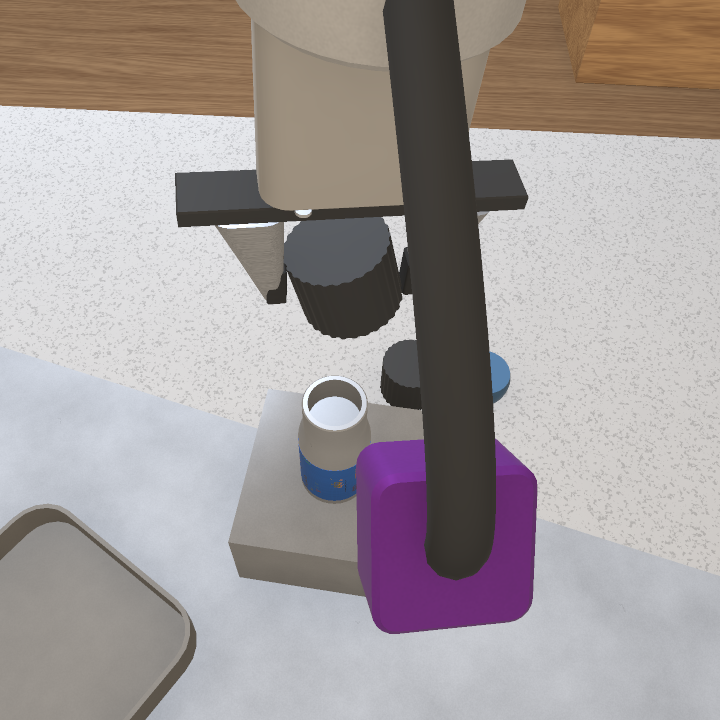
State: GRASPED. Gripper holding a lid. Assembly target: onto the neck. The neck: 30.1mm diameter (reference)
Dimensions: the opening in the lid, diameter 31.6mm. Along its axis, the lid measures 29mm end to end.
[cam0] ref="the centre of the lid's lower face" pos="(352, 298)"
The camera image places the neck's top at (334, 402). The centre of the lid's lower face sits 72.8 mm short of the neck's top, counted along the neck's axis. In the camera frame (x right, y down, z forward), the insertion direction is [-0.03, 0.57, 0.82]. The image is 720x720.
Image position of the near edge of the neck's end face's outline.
(334, 430)
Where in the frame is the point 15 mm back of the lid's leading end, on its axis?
(344, 271)
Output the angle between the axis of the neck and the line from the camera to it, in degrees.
32
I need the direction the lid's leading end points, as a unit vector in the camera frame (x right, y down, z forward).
[0.19, 0.57, 0.80]
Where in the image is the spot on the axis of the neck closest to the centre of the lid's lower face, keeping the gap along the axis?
(335, 299)
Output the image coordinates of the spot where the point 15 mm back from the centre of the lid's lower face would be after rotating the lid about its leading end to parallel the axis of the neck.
(353, 271)
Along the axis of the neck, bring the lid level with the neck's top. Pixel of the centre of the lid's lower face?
(349, 401)
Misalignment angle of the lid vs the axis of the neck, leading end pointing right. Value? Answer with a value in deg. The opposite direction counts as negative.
13
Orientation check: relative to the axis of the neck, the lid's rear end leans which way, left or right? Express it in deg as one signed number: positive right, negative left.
-13
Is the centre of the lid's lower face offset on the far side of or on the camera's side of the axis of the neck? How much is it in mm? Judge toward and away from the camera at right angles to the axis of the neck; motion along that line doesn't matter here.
1 mm to the far side
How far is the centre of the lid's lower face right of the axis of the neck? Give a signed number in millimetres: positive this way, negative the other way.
6
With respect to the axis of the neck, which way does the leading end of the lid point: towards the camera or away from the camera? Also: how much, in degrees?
1° towards
